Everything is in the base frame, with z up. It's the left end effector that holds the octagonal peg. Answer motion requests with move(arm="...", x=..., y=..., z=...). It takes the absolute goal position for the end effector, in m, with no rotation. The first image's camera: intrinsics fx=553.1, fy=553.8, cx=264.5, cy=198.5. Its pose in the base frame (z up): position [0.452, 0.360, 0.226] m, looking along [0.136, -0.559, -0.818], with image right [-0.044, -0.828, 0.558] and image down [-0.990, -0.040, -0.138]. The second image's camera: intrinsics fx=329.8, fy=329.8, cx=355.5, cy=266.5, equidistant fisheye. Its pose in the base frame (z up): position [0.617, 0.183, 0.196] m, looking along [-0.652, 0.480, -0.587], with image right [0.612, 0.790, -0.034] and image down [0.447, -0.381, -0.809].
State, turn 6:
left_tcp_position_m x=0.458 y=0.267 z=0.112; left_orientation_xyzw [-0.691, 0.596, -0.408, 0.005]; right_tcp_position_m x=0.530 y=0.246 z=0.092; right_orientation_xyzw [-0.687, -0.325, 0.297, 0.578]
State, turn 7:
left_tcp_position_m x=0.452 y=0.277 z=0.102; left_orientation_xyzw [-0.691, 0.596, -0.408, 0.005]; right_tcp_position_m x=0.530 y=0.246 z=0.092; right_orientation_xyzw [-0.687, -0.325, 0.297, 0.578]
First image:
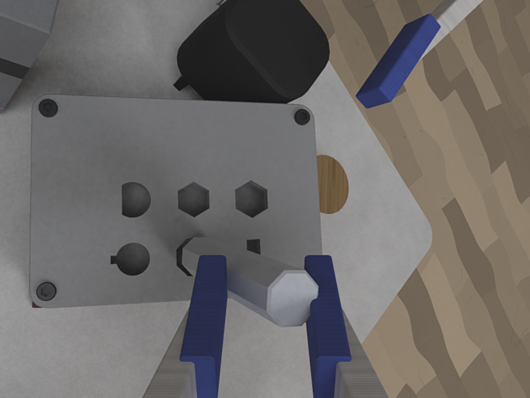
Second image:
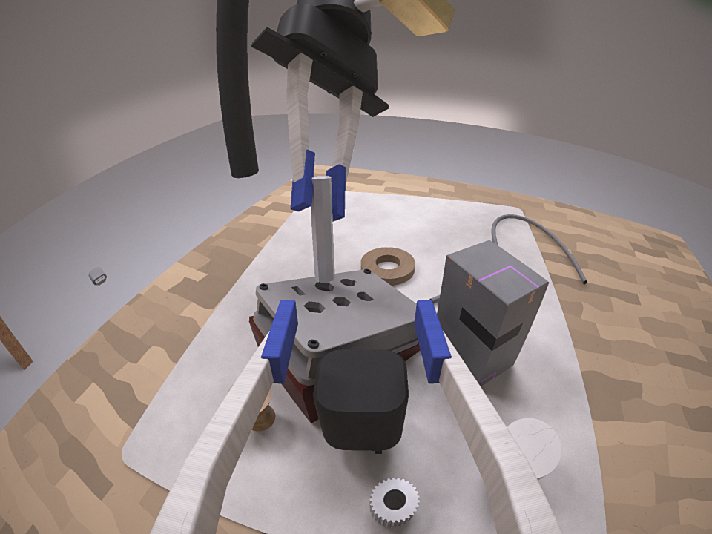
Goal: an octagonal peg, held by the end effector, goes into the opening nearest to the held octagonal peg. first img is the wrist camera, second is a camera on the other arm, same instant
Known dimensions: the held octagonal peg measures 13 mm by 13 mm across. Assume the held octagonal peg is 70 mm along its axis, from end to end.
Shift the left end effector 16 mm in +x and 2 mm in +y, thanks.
move(arm="left", x=0.468, y=0.279, z=0.102)
